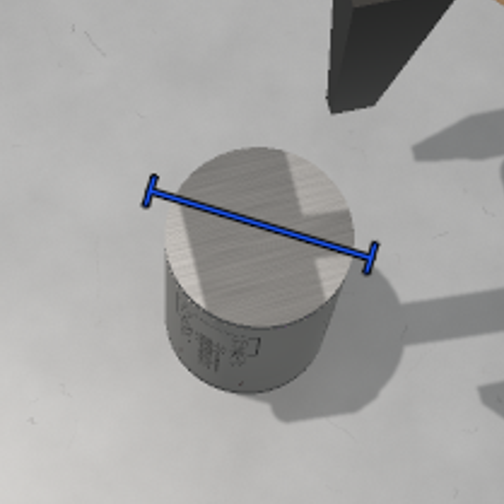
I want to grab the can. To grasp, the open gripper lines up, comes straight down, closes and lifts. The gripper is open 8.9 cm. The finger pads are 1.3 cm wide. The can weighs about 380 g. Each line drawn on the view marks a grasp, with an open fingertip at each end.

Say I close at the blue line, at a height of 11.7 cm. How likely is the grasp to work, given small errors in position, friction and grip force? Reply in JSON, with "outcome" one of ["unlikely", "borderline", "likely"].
{"outcome": "unlikely"}
